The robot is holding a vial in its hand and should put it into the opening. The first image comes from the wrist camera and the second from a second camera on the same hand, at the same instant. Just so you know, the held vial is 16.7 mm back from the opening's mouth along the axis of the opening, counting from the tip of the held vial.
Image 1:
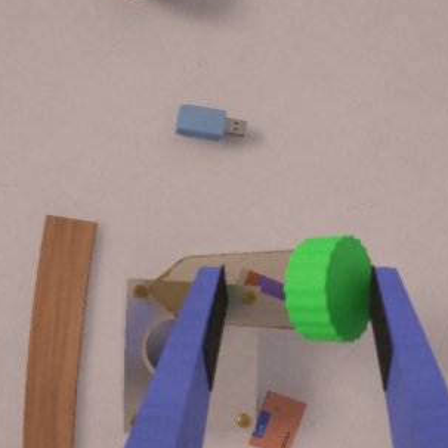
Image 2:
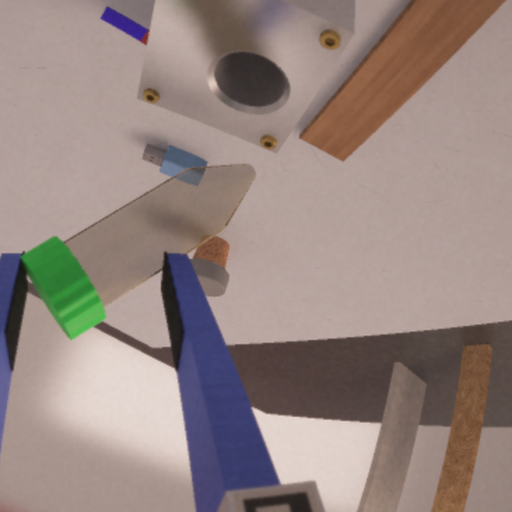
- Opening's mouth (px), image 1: (175, 348)
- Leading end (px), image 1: (152, 290)
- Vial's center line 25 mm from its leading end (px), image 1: (197, 290)
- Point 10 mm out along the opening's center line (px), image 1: (179, 351)
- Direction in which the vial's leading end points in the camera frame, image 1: [-0.84, 0.03, 0.55]
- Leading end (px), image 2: (250, 171)
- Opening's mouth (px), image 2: (248, 84)
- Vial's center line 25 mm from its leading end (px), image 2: (198, 203)
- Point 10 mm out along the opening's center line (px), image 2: (242, 103)
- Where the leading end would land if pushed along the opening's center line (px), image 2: (259, 138)
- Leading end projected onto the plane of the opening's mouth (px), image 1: (148, 290)
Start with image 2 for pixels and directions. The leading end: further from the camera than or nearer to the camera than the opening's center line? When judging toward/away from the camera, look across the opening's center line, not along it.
Further
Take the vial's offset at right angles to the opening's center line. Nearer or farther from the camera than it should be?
farther
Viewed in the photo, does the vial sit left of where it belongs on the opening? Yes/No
No
